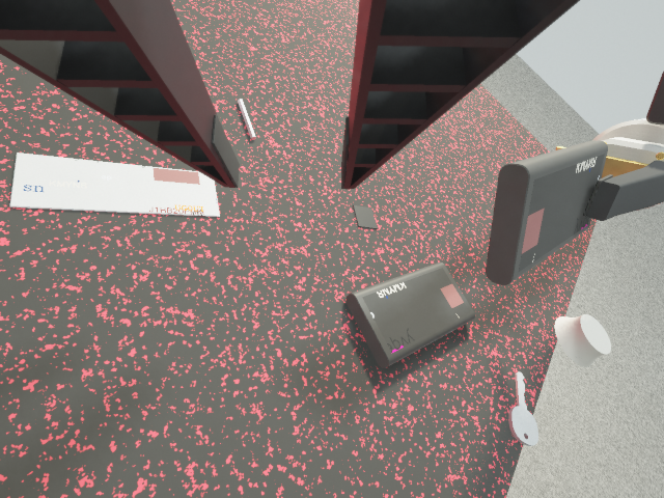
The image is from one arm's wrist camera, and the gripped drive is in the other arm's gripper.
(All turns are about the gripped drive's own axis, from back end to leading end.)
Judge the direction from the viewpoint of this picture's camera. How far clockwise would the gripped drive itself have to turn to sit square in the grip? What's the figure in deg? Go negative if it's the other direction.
8
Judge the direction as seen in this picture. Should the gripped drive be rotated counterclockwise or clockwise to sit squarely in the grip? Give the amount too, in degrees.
clockwise, 8 deg
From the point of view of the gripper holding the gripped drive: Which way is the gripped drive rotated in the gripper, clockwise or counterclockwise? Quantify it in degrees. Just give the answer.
clockwise, 8 deg
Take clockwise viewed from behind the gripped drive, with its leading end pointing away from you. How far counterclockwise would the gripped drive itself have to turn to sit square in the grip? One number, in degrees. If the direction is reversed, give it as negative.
8
